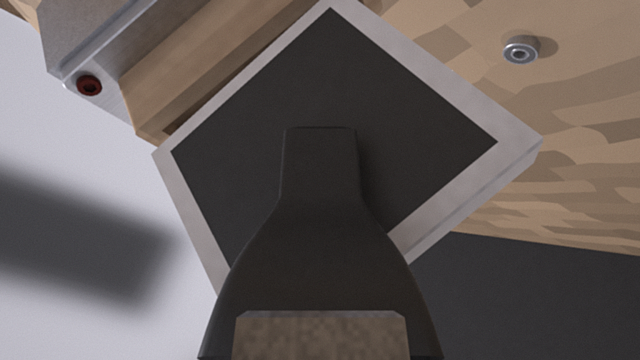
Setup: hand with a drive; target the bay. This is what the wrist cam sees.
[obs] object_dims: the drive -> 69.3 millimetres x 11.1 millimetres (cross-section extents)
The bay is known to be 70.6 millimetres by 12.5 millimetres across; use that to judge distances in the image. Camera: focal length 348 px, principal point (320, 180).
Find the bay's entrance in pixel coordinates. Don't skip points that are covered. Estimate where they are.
(265, 68)
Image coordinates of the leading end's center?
(251, 82)
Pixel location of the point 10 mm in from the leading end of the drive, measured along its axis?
(267, 102)
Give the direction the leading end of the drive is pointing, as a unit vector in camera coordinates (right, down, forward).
[-0.54, -0.69, 0.49]
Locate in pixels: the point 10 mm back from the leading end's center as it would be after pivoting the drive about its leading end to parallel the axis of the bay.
(265, 103)
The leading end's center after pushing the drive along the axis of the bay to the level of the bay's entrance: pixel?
(246, 75)
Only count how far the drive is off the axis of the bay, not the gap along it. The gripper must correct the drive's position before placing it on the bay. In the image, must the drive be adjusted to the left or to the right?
To the right
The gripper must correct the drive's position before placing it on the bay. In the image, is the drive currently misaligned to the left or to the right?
To the left
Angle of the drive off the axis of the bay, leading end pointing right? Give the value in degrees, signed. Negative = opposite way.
-4
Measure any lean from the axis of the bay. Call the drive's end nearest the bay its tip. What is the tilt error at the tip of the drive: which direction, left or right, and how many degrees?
Left, 4°
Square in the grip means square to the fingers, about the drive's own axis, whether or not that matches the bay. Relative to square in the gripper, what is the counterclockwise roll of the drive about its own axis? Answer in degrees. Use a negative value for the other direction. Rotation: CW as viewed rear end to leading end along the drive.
25
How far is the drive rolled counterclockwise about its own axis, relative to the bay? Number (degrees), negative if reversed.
0
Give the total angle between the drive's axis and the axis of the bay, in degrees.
4
